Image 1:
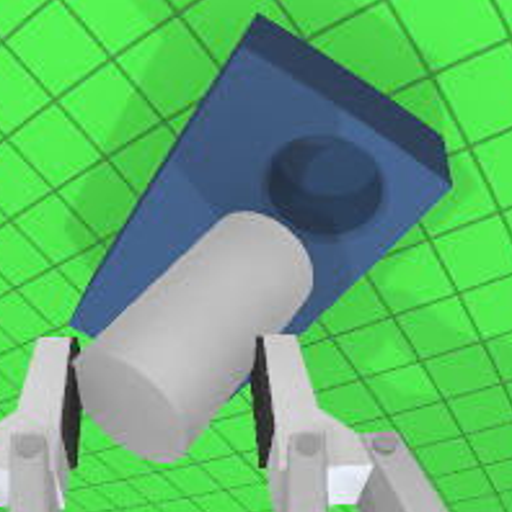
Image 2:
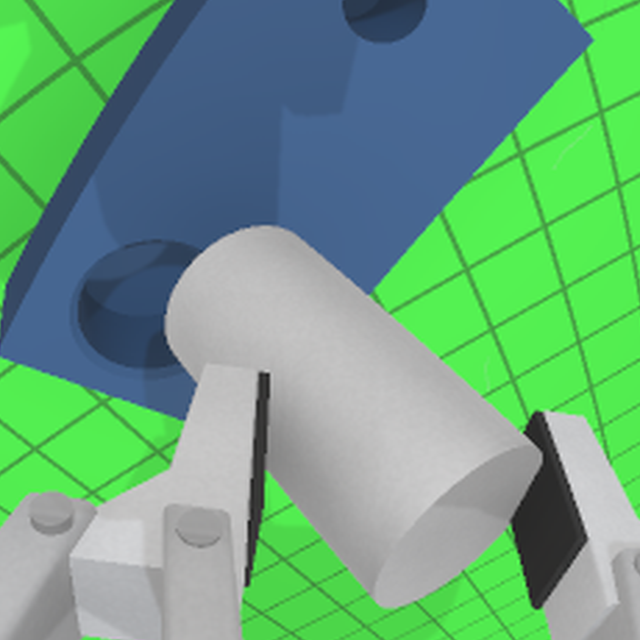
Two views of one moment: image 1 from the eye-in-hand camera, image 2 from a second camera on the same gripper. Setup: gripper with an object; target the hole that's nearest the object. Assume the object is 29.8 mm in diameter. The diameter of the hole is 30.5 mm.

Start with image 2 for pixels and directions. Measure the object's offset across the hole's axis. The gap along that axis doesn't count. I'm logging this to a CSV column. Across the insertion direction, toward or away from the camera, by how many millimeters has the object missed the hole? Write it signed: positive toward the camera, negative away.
9

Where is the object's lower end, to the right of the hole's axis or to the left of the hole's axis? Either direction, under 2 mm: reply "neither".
Right

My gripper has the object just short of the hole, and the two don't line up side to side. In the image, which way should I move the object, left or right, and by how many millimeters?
Left, 17 mm

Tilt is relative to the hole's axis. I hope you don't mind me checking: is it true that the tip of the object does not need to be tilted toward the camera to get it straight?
Yes

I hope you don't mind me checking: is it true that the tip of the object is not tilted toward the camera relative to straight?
No

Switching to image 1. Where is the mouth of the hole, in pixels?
(324, 192)

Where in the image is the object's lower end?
(259, 263)

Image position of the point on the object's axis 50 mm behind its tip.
(145, 389)

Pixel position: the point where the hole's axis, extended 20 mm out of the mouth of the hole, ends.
(319, 237)

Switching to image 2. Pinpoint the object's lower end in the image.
(242, 301)

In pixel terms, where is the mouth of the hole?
(153, 314)

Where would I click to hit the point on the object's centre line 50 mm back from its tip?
(430, 497)

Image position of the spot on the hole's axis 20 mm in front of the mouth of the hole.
(163, 377)

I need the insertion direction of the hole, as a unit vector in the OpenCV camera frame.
[-0.29, -0.70, 0.65]

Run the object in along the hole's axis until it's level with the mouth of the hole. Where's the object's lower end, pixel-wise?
(226, 254)

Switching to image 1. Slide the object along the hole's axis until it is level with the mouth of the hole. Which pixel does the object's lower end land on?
(268, 225)

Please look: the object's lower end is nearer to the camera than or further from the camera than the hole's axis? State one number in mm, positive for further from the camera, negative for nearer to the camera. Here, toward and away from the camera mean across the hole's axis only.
+14

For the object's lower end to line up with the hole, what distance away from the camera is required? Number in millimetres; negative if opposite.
-14
